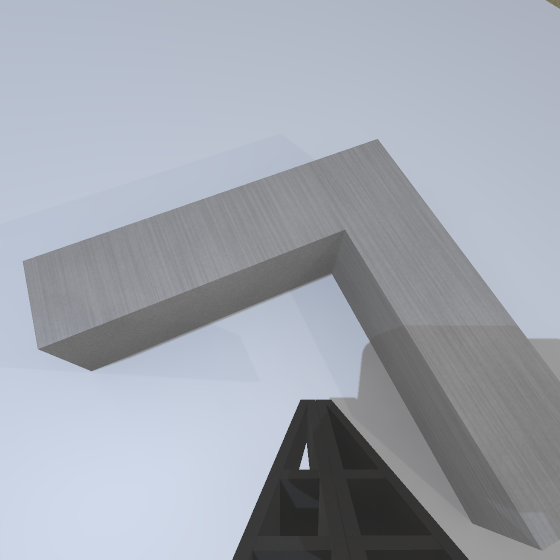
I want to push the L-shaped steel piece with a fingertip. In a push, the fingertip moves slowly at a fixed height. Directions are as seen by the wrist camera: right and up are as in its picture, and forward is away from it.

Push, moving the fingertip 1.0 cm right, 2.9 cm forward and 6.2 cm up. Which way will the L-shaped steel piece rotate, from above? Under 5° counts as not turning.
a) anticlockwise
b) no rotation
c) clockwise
b

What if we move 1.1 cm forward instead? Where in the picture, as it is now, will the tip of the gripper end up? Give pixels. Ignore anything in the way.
[311, 404]

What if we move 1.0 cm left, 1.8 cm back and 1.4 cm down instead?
[274, 518]

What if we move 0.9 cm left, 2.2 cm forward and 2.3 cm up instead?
[281, 320]

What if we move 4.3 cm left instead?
[147, 418]

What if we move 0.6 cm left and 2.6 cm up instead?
[292, 317]
